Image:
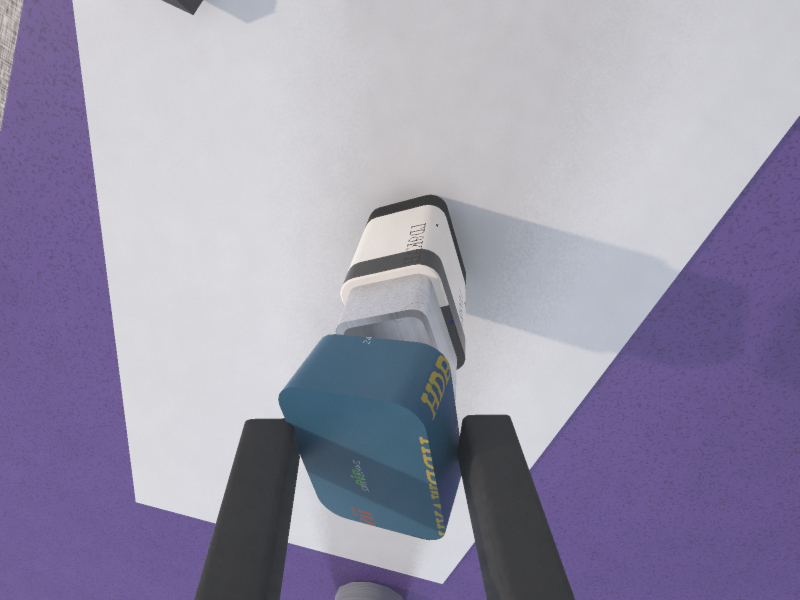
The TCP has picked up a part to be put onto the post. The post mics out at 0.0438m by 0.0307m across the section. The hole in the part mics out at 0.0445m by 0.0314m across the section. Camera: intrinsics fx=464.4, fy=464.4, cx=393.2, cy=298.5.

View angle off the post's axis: 44°
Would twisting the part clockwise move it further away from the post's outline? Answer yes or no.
Yes
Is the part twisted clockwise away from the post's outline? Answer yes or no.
Yes
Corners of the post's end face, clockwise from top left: (331, 324), (423, 306), (458, 406), (376, 416)
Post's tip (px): (397, 367)
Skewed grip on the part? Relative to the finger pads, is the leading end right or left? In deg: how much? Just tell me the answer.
Right, 23°
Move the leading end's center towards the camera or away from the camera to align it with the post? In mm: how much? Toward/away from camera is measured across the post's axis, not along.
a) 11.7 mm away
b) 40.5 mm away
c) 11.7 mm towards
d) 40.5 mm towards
a
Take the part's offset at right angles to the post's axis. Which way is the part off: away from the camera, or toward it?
toward
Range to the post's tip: 15.7 cm
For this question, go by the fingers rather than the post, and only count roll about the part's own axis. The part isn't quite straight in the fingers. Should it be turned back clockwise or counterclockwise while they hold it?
It should be turned back clockwise, 12 degrees.
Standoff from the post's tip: 28.5 mm
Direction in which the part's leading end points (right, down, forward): [0.35, -0.55, 0.76]
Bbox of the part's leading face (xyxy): [312, 331, 466, 480]
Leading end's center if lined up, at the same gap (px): (385, 436)
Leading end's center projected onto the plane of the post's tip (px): (404, 341)
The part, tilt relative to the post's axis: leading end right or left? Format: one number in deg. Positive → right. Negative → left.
13
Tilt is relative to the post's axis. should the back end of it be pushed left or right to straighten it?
right
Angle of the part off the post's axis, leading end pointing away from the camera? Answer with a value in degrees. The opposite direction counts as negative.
-2
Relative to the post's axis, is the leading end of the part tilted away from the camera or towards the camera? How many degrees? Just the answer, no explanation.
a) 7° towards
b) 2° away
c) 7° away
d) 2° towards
d
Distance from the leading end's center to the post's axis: 11.7 mm
